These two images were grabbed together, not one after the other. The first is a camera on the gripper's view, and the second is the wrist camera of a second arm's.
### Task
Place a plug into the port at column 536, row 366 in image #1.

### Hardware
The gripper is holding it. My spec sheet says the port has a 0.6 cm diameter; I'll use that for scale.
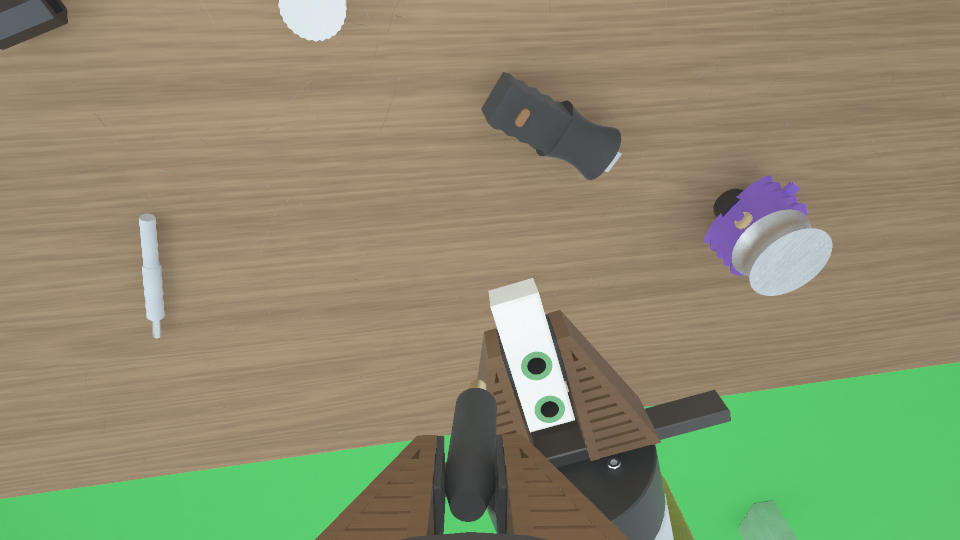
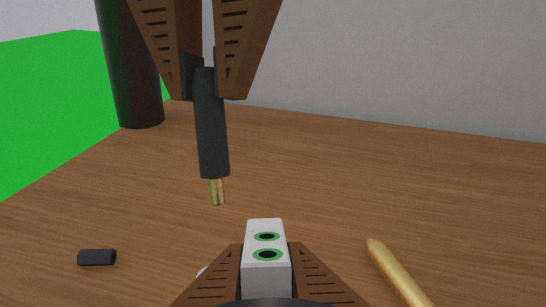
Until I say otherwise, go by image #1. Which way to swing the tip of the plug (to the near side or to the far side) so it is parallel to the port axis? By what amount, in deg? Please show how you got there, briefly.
Tip at (477, 386)
50 mm back along its center line: (467, 503)
If it were straight, that would be at (482, 504)
The difference has a component of 2.2 px to the near side
At about 4.08 px/mm, that's 2.2 / 4.08 = 0.5 mm
Its back end leans asin(0.5 / 50) = 1° that way, so its tip points to the far side
Answer: Near side, 1 degree
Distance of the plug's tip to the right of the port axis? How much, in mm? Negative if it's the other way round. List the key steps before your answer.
Tip at (477, 386), port at (536, 366)
Gap along the axis ≈ 11.4 mm
Pushed straight in, it lands at (477, 369)
Its miss has a component of 59.4 px left
Scale that way ≈ 3.2 px/mm
Offset = 59.4 / 3.2 = 18.6 mm
Answer: -18.6
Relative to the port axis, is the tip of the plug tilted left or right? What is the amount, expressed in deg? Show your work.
Tip at (477, 386)
50 mm back along its center line: (467, 503)
If it were straight, that would be at (482, 504)
The difference has a component of 14.3 px left
At about 4.83 px/mm, that's 14.3 / 4.83 = 3.0 mm
Its back end leans asin(3.0 / 50) = 3° that way, so its tip points right
Answer: Right, 3 degrees
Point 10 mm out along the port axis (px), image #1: (540, 381)
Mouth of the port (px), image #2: (266, 236)
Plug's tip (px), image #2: (218, 204)
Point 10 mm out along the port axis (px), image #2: (266, 210)
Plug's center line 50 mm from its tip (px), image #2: (205, 71)
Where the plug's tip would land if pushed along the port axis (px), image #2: (219, 233)
